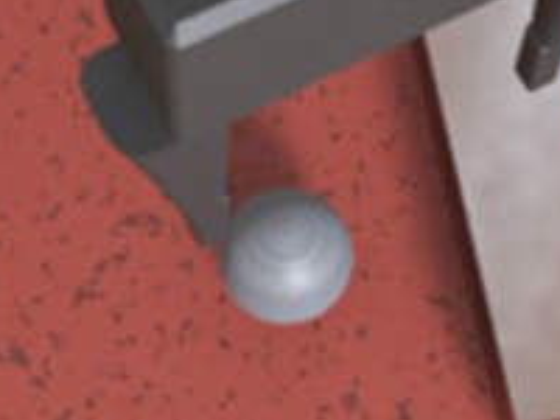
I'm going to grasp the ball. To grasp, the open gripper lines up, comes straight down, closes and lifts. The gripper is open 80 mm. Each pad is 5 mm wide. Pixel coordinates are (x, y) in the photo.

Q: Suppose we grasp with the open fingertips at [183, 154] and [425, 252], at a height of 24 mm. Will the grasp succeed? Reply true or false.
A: false
